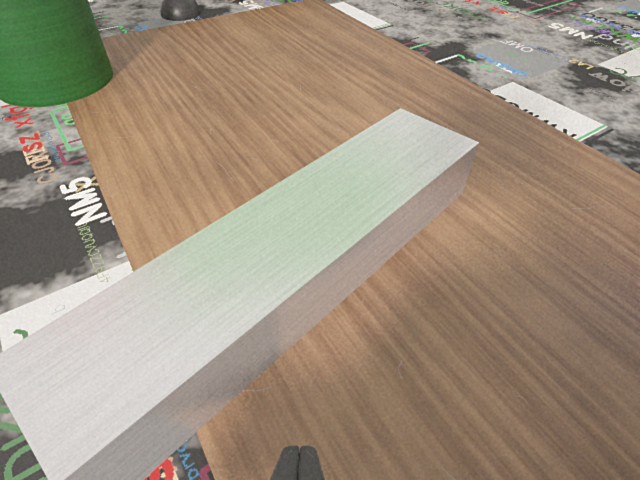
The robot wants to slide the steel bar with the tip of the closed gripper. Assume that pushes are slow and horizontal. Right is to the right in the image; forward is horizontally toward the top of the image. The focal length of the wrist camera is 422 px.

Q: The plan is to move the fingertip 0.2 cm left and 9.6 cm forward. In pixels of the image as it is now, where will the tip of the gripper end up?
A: (303, 208)

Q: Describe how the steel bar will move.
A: It slides along with almost no turn.
